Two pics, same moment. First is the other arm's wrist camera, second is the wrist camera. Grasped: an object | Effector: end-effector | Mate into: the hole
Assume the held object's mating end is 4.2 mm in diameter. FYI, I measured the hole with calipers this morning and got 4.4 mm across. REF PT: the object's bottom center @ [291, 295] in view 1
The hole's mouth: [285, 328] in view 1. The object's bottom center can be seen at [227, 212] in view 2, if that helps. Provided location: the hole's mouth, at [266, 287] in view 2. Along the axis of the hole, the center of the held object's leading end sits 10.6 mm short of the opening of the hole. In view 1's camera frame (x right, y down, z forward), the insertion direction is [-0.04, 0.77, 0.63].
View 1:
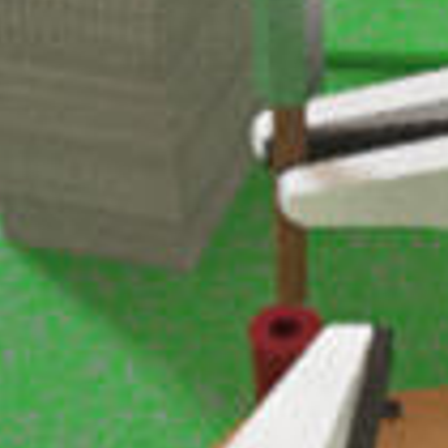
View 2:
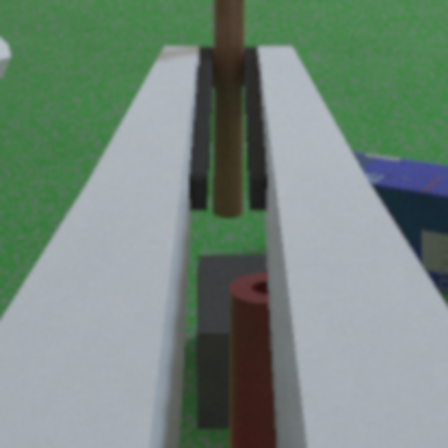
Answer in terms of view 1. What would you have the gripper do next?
Swing the object's top 2.9° to the left, pivoting on its bottom. Move the object 1 mm to the left and 5 mm further from the camera. Then guide it straight in.
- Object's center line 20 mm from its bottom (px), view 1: [290, 169]
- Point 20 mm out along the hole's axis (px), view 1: [275, 214]
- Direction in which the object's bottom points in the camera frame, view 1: [-0.08, 0.79, 0.61]
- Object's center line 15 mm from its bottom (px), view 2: [228, 106]
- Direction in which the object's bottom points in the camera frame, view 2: [-0.01, 0.99, 0.17]
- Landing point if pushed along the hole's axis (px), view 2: [227, 287]
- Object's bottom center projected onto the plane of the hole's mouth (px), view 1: [296, 354]
